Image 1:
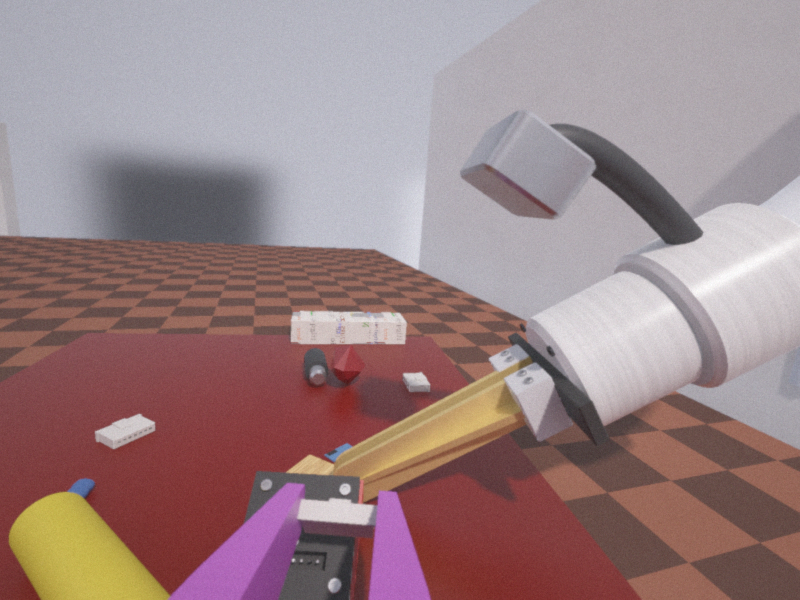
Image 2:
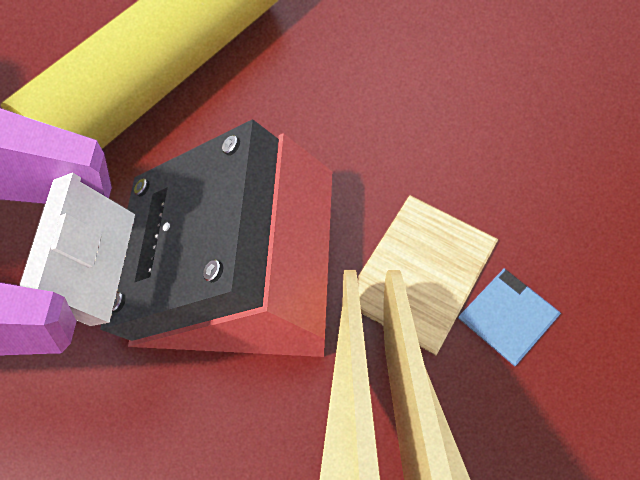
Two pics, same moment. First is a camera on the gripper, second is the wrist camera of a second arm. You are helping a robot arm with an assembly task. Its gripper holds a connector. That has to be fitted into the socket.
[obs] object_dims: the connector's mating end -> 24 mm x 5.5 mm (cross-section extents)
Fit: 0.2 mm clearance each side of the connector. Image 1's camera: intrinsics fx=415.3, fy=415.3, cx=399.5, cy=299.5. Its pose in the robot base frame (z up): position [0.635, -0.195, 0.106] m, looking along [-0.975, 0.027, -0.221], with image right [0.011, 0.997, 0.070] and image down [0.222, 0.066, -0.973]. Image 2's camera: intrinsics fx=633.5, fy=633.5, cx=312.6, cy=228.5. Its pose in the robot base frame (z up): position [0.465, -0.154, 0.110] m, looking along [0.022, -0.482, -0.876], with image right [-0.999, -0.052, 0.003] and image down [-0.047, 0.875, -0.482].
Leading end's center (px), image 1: (340, 527)
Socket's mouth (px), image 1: (292, 559)
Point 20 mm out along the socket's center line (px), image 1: (284, 551)
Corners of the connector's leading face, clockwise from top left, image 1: (308, 516), (374, 521), (372, 538), (305, 533)
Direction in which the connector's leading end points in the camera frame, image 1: [-0.06, 0.69, 0.72]
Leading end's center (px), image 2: (114, 268)
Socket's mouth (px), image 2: (151, 233)
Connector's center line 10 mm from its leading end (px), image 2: (74, 249)
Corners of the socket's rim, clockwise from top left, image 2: (152, 193), (167, 186), (150, 277), (134, 282)
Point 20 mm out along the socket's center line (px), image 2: (79, 196)
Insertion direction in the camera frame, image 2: [0.62, 0.41, 0.67]
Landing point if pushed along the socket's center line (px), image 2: (164, 290)
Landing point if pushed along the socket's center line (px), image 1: (341, 534)
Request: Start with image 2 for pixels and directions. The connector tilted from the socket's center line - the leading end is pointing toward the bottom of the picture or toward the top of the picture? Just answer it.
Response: Down
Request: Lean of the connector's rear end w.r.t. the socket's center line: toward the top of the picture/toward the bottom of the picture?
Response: Up
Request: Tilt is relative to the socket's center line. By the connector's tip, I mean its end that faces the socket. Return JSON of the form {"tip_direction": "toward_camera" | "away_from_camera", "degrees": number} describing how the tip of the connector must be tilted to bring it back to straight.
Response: {"tip_direction": "toward_camera", "degrees": 4}
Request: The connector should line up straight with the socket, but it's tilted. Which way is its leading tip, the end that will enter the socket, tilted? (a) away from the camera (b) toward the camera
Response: a
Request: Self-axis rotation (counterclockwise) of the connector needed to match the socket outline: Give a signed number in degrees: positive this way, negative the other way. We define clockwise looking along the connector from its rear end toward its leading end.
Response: +2
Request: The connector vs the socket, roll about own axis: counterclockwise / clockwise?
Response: Clockwise
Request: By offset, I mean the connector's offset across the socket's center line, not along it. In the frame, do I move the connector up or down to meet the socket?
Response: up
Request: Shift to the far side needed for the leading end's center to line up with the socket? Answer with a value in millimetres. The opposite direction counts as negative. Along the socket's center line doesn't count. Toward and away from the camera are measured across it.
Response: +16.1
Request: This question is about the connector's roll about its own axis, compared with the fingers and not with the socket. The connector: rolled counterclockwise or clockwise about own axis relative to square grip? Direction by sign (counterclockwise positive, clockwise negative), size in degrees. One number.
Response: 0
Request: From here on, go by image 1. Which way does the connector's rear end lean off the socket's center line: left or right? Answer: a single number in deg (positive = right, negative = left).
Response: 0
